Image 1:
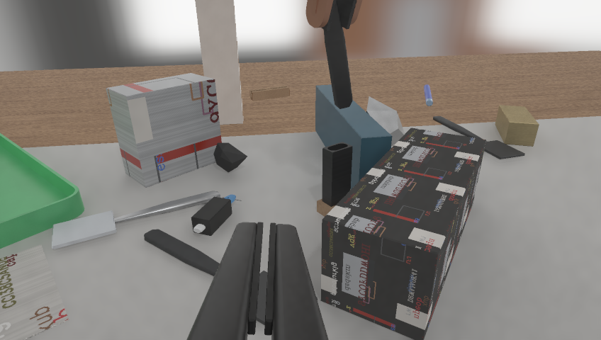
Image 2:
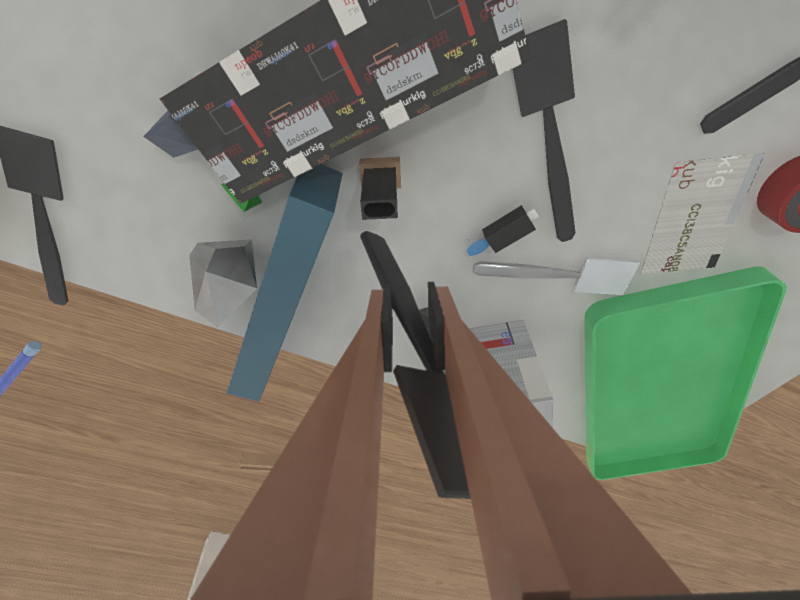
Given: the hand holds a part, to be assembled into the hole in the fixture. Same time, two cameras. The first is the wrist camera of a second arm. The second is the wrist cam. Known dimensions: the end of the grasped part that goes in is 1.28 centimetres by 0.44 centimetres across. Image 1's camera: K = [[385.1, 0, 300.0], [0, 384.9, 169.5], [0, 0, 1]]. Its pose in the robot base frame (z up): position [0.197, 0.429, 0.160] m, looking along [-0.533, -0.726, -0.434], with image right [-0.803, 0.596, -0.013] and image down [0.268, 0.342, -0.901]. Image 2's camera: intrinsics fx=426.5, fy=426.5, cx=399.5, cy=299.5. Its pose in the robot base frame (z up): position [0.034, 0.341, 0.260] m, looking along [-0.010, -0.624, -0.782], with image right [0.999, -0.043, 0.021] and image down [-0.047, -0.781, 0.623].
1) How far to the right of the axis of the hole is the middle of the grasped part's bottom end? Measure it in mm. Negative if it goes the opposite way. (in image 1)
4
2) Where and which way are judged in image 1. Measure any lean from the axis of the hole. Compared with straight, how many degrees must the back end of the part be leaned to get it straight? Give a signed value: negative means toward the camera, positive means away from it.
+11°
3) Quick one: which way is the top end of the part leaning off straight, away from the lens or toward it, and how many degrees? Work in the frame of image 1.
Toward the lens, 11°
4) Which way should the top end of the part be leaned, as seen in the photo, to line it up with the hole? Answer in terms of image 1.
Right
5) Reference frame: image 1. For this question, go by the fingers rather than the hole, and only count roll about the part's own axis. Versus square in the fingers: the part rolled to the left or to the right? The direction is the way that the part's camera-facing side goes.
Left
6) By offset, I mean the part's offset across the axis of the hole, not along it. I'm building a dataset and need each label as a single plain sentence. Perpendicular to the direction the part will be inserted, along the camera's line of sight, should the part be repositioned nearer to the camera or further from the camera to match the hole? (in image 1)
It should be repositioned nearer to the camera.
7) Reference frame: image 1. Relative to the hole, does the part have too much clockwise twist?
Yes.
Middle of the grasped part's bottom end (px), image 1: (344, 107)
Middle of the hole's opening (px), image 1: (337, 146)
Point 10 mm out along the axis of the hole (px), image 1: (338, 133)
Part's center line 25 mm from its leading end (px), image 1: (339, 73)
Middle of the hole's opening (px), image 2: (379, 209)
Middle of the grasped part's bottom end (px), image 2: (370, 234)
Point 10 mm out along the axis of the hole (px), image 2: (378, 218)
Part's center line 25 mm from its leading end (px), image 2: (383, 261)
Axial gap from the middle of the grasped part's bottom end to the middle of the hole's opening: 29 mm
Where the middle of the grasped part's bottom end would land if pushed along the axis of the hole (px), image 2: (372, 206)
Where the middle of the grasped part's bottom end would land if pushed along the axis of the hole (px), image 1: (342, 146)
